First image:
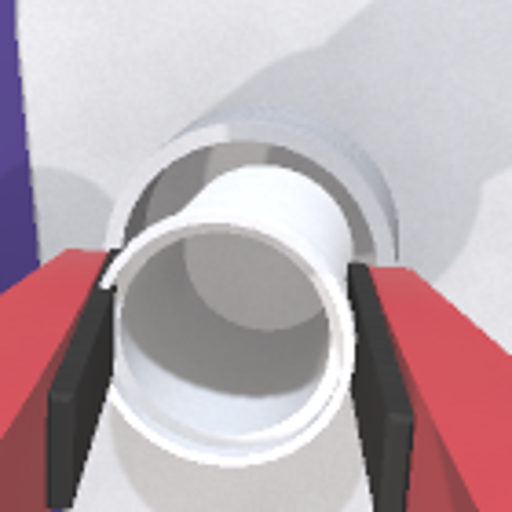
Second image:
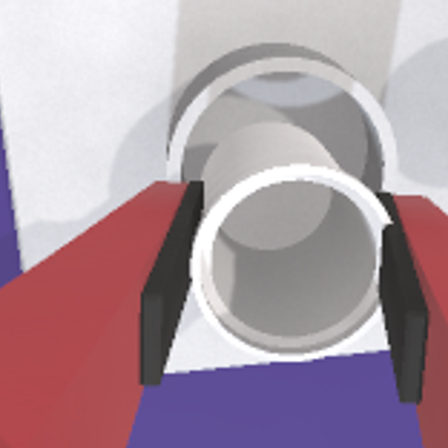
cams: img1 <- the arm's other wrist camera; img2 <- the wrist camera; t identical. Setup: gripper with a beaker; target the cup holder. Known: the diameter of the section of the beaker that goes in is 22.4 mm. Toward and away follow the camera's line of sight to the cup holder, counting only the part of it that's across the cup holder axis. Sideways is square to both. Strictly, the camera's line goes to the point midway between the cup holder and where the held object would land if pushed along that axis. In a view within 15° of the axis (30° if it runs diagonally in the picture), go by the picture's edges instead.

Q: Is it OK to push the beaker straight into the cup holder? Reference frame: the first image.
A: Yes. It's lined up and straight, so push it straight in.
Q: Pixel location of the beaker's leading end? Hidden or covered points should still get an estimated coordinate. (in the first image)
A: [264, 251]
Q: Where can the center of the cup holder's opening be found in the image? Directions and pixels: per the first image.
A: [246, 268]
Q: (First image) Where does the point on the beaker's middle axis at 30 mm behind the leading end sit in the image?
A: [224, 333]
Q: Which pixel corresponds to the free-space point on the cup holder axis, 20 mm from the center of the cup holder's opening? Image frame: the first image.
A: [219, 320]
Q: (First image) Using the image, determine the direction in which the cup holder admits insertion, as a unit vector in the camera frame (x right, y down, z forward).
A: [0.21, -0.22, 0.95]
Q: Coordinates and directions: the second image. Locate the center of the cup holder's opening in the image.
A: [283, 172]
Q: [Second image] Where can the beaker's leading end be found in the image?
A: [269, 188]
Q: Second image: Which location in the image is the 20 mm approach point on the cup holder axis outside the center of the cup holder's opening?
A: [300, 212]
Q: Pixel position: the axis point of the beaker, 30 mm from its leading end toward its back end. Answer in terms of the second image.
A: [293, 258]
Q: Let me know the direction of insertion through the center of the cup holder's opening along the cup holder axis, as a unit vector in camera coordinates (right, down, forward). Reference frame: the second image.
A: [-0.08, -0.24, 0.97]
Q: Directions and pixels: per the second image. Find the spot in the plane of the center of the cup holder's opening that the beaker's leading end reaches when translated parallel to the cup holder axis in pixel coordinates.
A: [268, 187]
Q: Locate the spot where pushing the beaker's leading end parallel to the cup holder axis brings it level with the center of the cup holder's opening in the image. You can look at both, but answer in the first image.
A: [265, 250]
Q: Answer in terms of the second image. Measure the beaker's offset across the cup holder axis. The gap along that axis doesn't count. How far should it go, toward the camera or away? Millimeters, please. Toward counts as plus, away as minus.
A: +1.5 mm
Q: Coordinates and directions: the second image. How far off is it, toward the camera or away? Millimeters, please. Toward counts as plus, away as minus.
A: -1.5 mm
